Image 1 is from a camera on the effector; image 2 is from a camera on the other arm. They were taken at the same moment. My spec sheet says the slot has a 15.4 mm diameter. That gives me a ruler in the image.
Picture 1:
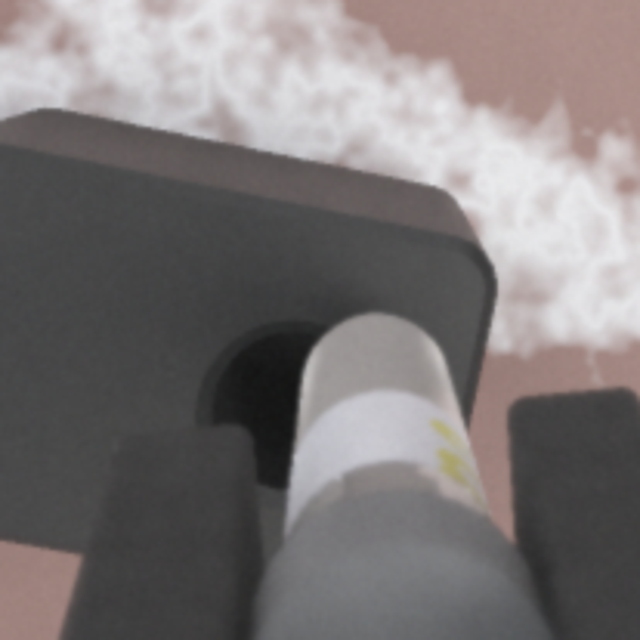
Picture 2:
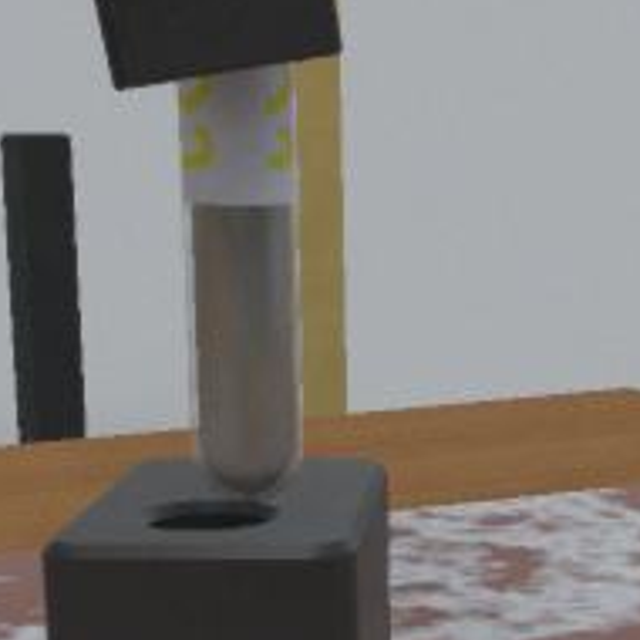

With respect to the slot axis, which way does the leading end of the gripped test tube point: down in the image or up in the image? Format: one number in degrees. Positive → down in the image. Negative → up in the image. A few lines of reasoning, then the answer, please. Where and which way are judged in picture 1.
Leading end at (374, 371)
50 mm back along its center line: (390, 552)
If it were straight, that would be at (386, 552)
The difference has a component of 0.4 px up in the image
At about 15.87 px/mm, that's 0.4 / 15.87 = 0.0 mm
Its back end leans asin(0.0 / 50) = 0° that way
So: 0
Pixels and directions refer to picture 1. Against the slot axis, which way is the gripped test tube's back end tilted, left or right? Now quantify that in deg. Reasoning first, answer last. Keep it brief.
Leading end at (374, 371)
50 mm back along its center line: (390, 552)
If it were straight, that would be at (386, 552)
The difference has a component of 4.1 px right
At about 15.98 px/mm, that's 4.1 / 15.98 = 0.3 mm
Its back end leans asin(0.3 / 50) = 0° that way
So: 0°
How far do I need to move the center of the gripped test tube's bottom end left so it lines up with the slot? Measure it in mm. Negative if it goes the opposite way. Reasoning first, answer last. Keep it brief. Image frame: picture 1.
Leading end at (374, 371), slot at (291, 415)
Gap along the axis ≈ 3.4 mm
Pushed straight in, it lands at (374, 364)
Its miss has a component of 83.2 px right
Scale that way ≈ 10.45 px/mm
Offset = 83.2 / 10.45 = 8.0 mm
So: 8.0
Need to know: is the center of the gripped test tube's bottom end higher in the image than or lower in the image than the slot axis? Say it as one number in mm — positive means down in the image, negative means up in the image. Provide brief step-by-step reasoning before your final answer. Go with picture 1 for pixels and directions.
Leading end at (374, 371), slot at (291, 415)
Gap along the axis ≈ 3.4 mm
Pushed straight in, it lands at (374, 364)
Its miss has a component of 49.5 px up in the image
Scale that way ≈ 10.37 px/mm
Offset = 49.5 / 10.37 = 4.8 mm
So: -4.8
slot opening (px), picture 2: (207, 514)
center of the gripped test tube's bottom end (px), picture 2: (249, 499)
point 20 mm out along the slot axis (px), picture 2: (201, 355)
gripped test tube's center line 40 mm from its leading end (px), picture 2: (238, 162)
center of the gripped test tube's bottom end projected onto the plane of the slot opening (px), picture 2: (250, 526)
